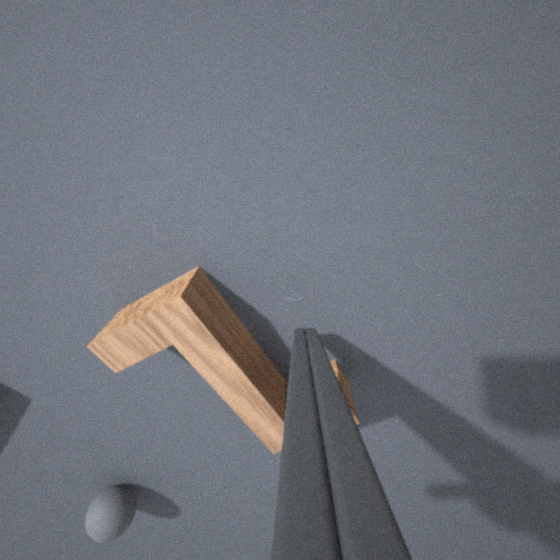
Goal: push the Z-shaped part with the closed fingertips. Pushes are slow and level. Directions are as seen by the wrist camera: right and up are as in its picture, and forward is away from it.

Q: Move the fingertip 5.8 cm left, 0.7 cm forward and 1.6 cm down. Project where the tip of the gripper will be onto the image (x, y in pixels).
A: [187, 359]

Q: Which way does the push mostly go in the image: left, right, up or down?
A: left

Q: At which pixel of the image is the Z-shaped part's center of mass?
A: [238, 365]

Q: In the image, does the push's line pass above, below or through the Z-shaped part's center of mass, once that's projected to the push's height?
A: Above it

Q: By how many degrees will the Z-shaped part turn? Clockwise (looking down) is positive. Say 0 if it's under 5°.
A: -22
